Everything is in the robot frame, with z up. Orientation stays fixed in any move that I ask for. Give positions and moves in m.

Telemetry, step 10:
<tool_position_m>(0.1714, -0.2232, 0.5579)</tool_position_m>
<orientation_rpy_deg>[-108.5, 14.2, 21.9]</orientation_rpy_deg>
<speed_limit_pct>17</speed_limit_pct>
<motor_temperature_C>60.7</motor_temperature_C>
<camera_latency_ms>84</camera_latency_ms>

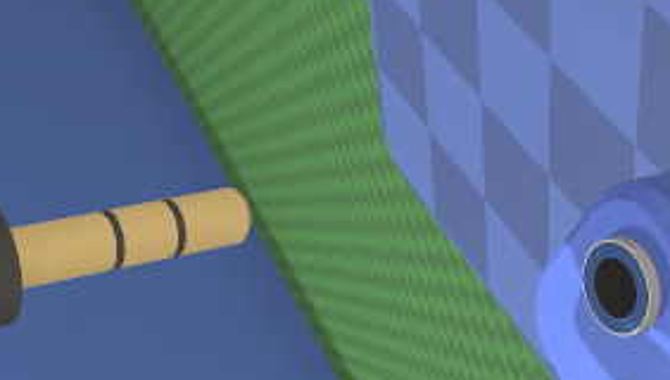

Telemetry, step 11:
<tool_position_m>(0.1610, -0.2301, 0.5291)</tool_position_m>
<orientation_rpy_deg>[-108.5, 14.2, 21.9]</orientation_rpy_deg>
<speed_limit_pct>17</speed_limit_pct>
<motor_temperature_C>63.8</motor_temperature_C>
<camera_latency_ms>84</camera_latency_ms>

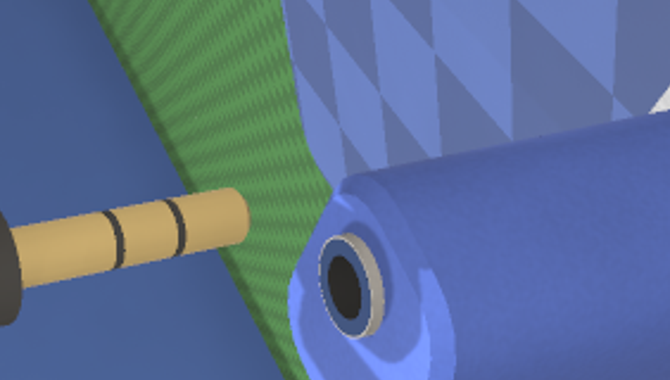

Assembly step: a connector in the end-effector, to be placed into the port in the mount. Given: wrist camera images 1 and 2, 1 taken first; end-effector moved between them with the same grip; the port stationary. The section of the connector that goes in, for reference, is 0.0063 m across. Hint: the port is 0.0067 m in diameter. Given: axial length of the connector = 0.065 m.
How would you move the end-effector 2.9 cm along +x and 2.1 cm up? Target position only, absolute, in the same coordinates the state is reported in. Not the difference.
(0.1900, -0.2301, 0.5501)
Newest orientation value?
[-108.5, 14.2, 21.9]
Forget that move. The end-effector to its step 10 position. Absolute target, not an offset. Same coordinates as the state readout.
(0.1714, -0.2232, 0.5579)
